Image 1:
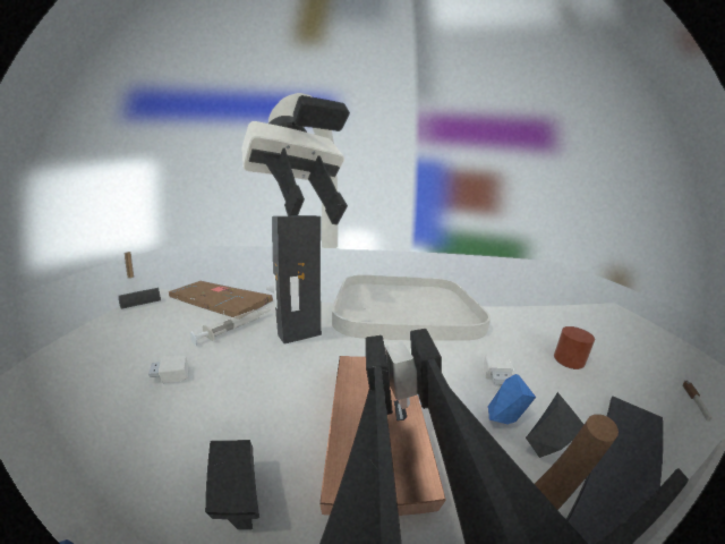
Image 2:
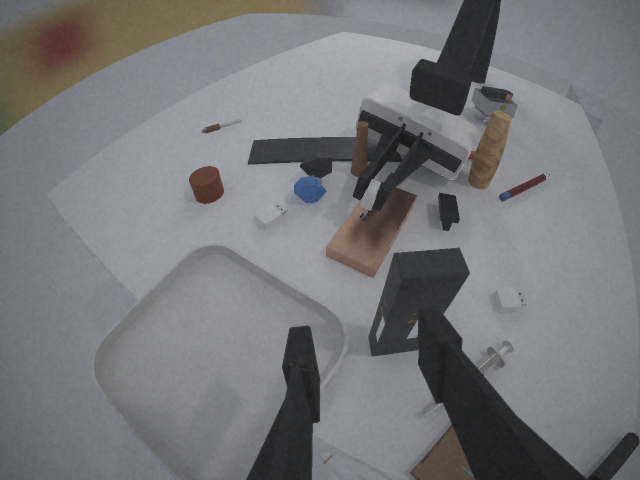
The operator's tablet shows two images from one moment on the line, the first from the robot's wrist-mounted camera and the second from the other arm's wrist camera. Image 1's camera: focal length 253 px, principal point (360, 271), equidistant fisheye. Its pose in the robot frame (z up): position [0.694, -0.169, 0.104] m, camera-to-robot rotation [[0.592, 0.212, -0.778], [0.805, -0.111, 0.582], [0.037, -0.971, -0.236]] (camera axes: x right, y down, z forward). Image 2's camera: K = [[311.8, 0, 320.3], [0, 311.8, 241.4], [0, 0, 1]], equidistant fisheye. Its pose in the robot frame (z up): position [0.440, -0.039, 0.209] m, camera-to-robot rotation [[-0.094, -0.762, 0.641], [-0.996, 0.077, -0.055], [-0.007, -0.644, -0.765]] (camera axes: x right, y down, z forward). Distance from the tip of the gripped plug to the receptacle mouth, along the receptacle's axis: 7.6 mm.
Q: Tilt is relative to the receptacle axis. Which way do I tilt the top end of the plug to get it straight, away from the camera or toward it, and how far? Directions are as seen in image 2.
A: Away from the camera, 4 degrees
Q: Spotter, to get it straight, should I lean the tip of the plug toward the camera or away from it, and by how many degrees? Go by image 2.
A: Toward the camera, 4°
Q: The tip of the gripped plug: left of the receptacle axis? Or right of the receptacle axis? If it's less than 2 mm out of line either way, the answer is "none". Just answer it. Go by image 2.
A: none
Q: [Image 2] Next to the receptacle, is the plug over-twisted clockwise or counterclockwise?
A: counterclockwise
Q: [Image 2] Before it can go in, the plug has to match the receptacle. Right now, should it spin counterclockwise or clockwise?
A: clockwise
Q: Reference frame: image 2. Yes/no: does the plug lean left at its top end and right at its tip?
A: no
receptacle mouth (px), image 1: (400, 410)
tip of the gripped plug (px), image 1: (402, 399)
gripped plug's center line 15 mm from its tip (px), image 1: (400, 375)
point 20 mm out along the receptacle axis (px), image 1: (405, 379)
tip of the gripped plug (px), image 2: (365, 208)
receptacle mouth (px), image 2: (364, 214)
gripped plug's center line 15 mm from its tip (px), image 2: (370, 196)
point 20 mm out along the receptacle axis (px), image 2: (367, 197)
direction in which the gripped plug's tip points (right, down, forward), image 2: [-0.14, 0.56, 0.82]
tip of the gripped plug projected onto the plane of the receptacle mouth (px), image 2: (364, 214)
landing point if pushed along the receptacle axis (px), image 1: (400, 410)
